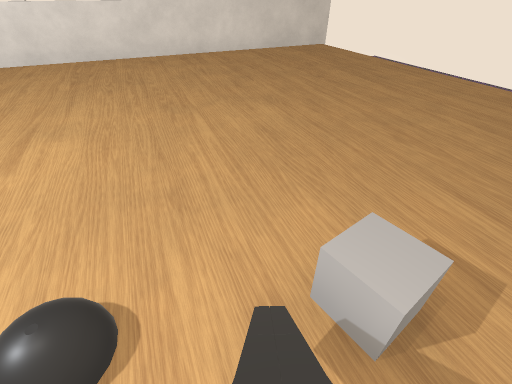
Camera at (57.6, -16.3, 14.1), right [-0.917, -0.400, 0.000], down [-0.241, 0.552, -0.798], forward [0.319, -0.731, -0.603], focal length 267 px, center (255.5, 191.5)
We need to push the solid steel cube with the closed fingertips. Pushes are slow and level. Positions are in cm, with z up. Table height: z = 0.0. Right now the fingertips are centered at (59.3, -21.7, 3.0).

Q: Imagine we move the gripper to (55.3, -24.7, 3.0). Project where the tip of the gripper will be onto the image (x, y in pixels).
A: (375, 295)

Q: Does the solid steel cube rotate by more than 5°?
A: Yes.
